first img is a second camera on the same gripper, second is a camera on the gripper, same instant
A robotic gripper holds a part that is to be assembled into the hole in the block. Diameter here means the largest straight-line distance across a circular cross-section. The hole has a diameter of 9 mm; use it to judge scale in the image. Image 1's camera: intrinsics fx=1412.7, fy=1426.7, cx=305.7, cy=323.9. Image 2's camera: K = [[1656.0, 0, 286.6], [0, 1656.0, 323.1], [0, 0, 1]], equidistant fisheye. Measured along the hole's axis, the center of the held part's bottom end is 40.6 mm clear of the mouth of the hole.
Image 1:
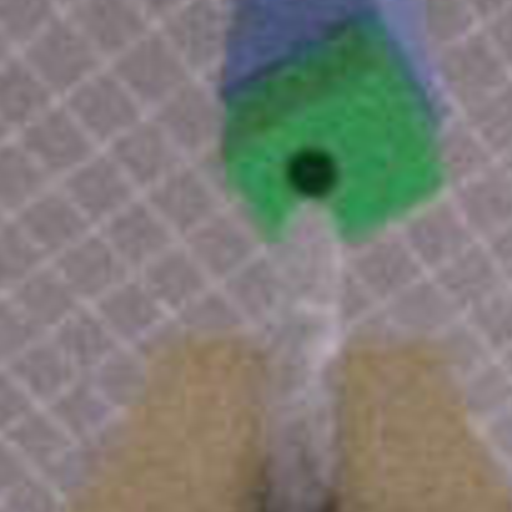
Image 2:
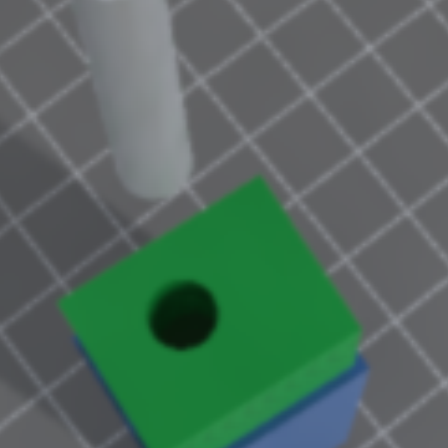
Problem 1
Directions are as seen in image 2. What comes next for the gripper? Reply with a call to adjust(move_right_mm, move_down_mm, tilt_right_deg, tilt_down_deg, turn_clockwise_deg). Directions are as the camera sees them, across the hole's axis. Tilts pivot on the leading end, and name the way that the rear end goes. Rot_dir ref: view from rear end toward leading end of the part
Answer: adjust(0.2, 8.1, 0, 8, 0)
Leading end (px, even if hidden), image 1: (309, 229)
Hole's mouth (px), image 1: (311, 173)
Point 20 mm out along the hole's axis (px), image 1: (310, 222)
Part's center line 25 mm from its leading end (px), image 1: (307, 286)
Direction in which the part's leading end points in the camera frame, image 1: [0.01, -0.34, 0.94]
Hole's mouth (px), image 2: (182, 314)
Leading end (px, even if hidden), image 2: (155, 167)
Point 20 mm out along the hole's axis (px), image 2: (170, 284)
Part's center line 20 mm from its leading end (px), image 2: (136, 80)
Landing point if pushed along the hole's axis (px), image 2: (181, 251)
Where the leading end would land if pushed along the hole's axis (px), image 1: (311, 126)
